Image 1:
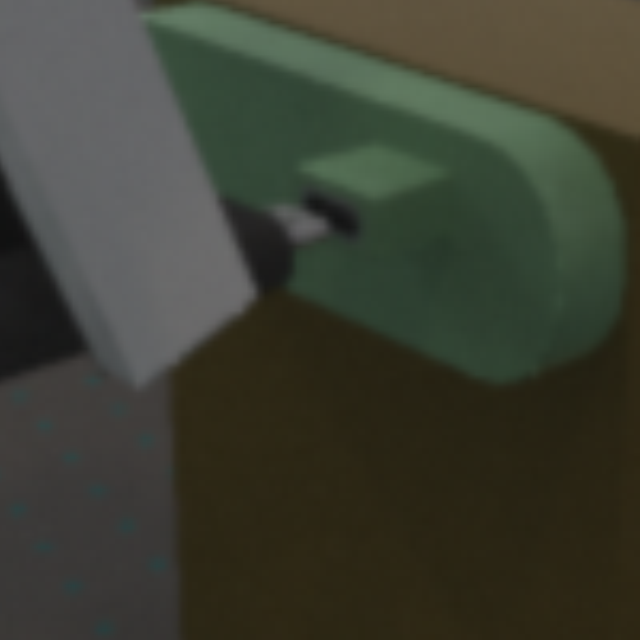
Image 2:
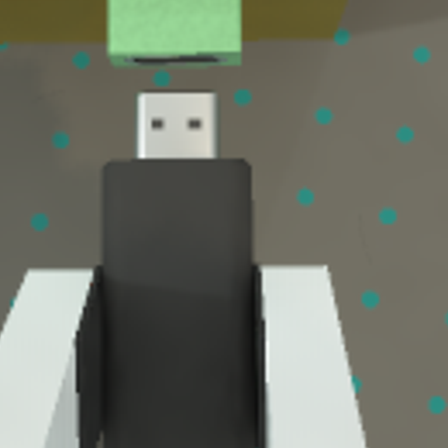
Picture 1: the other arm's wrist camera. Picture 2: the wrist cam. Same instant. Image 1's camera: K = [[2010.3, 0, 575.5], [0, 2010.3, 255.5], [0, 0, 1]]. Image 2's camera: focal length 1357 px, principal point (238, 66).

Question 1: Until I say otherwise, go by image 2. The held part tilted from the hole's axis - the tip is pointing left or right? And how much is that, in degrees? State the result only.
0 deg
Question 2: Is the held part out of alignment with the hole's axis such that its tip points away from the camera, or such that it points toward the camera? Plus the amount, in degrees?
1 deg toward
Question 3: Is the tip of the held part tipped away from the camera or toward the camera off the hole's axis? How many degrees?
1 deg toward
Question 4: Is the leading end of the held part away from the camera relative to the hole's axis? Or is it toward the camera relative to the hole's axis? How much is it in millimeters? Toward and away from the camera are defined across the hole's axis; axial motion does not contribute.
0.0 mm
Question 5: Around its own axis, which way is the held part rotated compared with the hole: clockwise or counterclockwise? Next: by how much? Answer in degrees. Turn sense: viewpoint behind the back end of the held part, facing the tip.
0 deg
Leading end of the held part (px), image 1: (306, 221)
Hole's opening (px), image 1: (330, 214)
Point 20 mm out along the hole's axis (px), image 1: (173, 261)
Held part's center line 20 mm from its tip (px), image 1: (145, 271)
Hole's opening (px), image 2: (176, 59)
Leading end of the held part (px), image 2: (176, 92)
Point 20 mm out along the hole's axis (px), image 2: (177, 260)
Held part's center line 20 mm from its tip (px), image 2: (178, 295)
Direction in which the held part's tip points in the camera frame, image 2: [-0.02, -0.98, 0.17]
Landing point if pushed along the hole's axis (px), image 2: (176, 59)
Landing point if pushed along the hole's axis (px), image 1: (330, 214)
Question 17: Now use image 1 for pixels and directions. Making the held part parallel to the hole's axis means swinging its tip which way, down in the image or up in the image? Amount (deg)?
1 deg down
